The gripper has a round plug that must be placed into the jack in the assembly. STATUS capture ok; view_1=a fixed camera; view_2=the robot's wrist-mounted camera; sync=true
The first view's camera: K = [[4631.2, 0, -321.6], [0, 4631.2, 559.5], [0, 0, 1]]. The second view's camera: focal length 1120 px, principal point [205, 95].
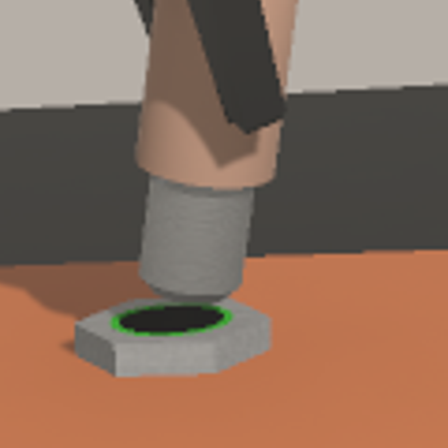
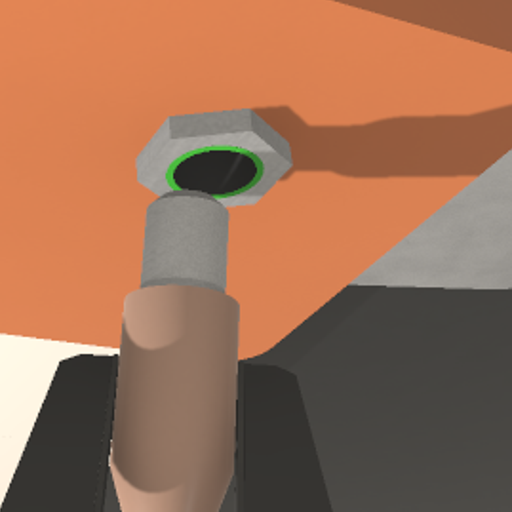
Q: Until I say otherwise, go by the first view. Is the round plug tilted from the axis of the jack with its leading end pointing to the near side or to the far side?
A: Far side
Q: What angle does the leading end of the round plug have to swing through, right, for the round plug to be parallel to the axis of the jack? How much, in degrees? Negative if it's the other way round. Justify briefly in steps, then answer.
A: Leading end at [188, 292]
20 mm back along its center line: [212, 110]
If it were straight, that would be at [178, 106]
The difference has a component of 33.4 px right
At about 9.71 px/mm, that's 33.4 / 9.71 = 3.4 mm
Its rear end leans asin(3.4 / 20) = 10° that way, so its leading end points left
So: 10
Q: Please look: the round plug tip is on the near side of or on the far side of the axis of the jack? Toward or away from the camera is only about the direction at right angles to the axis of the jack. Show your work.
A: The first view: leading end at [188, 292], jack at [171, 319]
The second view: leading end at [188, 201], jack at [215, 173]
Let g be the gap along the axis, d the offset away from the first view's camera, and s the offset to the right in the first view
s ≈ 1.9 mm
In the first view it looks 2.7 mm out along the axis: 0.97 g + 0.26 d = 2.7
In the second view it looks -3.8 mm across the axis (right is positive): 0.91 d - 0.42 s = -3.8
Solving: g = 3.7 mm, d = -3.3 mm
So: Near side
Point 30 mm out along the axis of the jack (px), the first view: [156, 41]
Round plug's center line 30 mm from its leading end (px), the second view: [173, 435]
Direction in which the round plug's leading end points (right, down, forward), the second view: [0.05, -0.87, 0.48]
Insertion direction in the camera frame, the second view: [-0.08, -0.80, 0.59]
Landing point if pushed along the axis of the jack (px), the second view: [186, 177]
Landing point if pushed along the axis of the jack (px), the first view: [190, 326]
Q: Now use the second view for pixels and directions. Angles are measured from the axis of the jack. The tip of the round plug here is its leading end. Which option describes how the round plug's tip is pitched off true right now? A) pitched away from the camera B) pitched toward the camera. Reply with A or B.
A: B
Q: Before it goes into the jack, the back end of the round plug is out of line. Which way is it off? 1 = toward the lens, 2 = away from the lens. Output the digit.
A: 2
